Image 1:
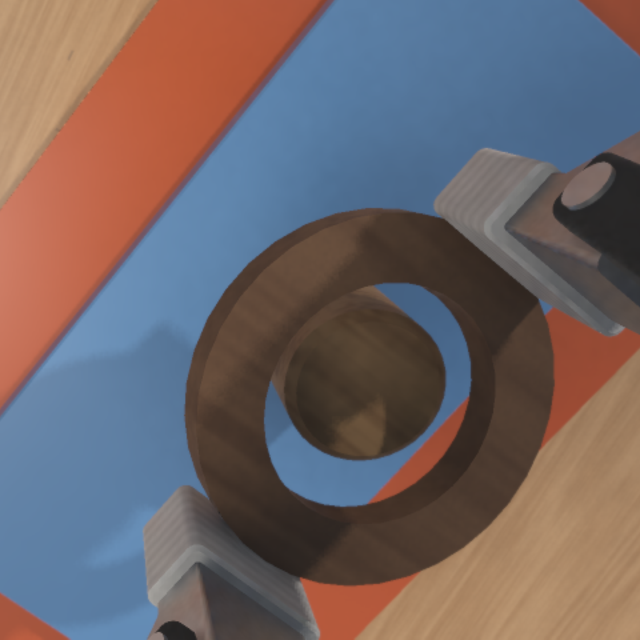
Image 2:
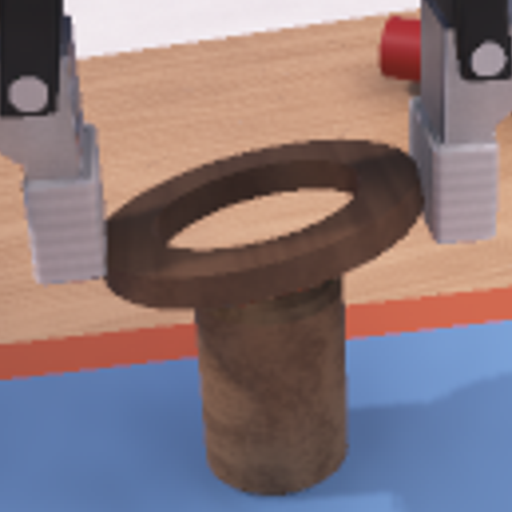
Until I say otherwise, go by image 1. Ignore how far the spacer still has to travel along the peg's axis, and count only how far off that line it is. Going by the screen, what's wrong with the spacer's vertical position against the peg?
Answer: It's high

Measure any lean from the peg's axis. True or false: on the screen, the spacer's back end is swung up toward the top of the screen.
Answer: True

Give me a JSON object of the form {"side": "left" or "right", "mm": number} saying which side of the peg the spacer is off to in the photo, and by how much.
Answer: {"side": "left", "mm": 4}

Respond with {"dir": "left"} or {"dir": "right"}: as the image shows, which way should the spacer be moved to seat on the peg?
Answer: {"dir": "right"}

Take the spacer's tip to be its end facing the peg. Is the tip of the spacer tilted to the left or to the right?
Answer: The tip is tilted to the left.

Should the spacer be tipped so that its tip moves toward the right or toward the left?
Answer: Its tip should move toward the right.

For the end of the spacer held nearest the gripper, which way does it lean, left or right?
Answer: right
